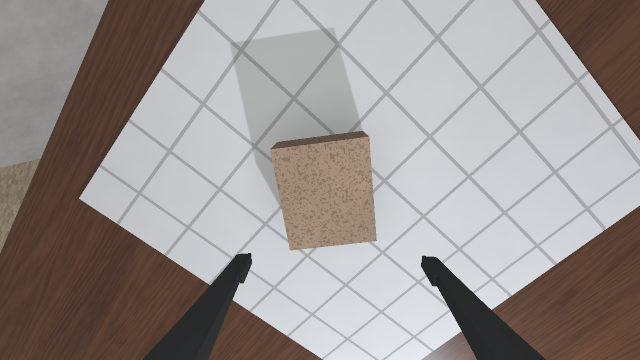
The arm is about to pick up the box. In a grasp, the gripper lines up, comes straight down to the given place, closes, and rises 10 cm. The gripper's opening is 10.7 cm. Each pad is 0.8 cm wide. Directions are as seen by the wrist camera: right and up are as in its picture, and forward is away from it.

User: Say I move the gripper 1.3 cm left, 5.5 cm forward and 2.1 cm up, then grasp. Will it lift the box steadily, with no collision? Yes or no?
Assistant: Yes
